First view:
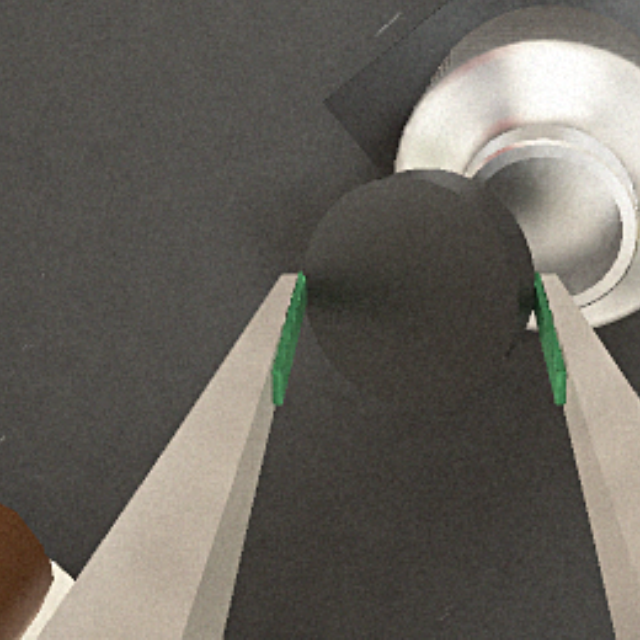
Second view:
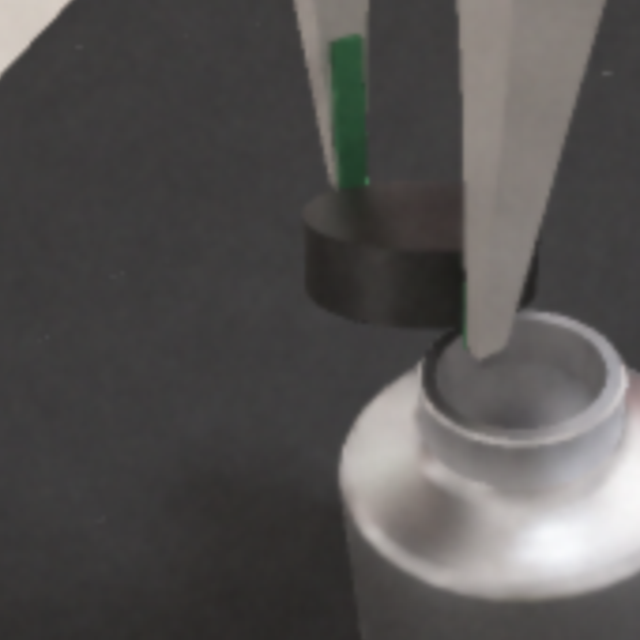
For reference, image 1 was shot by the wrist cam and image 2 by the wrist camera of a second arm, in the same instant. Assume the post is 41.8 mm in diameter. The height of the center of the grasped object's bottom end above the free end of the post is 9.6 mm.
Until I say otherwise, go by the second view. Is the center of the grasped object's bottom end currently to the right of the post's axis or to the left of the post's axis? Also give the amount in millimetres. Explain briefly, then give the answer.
Leading end at (421, 286), post at (521, 371)
Gap along the axis ≈ 9.6 mm
Pushed straight on, it lands at (423, 324)
Its miss has a component of 95.2 px to the left
Scale that way ≈ 4.9 px/mm
Offset = 95.2 / 4.9 = 19.4 mm
So: 19.4 mm left
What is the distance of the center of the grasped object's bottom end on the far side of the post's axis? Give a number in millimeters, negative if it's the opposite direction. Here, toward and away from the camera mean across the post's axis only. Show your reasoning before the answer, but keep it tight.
The second view: leading end at (421, 286), post at (521, 371)
The first view: leading end at (430, 274), post at (544, 229)
Let g be the gap along the axis, d the offset away from the second view's camera, and s the offset to the right in the second view
s ≈ -19.4 mm
In the second view it looks 17.4 mm out along the axis: 0.77 g + 0.64 d + 0.03 s = 17.4
In the first view it looks -24.1 mm across the axis (right is positive): -0.87 d + 0.49 s = -24.1
Solving: g = 9.4 mm, d = 16.8 mm
So: 16.8
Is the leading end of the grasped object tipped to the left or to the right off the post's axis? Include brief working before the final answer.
Leading end at (421, 286)
10 mm back along its center line: (421, 239)
If it were straight, that would be at (418, 245)
The difference has a component of 3.4 px to the right
At about 5.03 px/mm, that's 3.4 / 5.03 = 0.7 mm
Its tail end leans asin(0.7 / 10) = 4° that way, so its leading end points to the left
So: Left
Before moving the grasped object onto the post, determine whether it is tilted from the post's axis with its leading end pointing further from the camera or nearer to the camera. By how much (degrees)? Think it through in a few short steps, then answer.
Leading end at (421, 286)
10 mm back along its center line: (421, 239)
If it were straight, that would be at (418, 245)
The difference has a component of 7.8 px further from the camera
At about 2.85 px/mm, that's 7.8 / 2.85 = 2.7 mm
Its tail end leans asin(2.7 / 10) = 16° that way, so its leading end points nearer to the camera
So: 16 degrees nearer
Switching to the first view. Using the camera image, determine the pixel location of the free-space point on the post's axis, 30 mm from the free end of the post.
(540, 292)
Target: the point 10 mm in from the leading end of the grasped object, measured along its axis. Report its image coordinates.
(414, 285)
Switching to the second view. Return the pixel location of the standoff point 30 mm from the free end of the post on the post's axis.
(520, 244)
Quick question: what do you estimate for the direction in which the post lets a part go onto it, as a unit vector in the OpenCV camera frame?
[0.04, 0.71, 0.70]
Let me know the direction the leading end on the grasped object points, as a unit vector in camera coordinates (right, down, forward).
[-0.03, 0.88, 0.48]
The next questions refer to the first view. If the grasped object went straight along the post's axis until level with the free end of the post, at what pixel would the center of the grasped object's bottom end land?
(437, 255)
